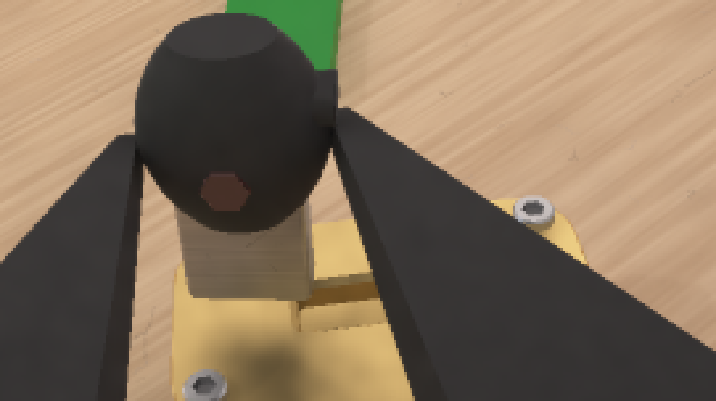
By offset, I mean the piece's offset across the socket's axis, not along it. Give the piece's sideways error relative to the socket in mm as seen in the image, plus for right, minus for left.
-15 mm
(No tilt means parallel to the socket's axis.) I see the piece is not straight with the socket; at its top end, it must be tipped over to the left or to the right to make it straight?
It must be tipped to the left.
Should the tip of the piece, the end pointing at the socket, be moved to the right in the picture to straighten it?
Yes
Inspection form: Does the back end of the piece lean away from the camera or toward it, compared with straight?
The back end leans 3° away from the camera.
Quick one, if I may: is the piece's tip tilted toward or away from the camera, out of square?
Toward
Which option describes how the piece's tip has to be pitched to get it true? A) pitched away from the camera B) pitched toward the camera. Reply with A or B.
A
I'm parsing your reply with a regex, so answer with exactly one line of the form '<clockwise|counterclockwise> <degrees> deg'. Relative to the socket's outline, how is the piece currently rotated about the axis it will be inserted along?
clockwise 8 deg
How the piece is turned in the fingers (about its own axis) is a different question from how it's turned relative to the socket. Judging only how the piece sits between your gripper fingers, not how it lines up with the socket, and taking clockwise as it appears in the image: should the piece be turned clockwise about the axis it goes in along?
No
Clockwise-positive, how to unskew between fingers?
-11°
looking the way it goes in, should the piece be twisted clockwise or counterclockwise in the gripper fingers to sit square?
counterclockwise
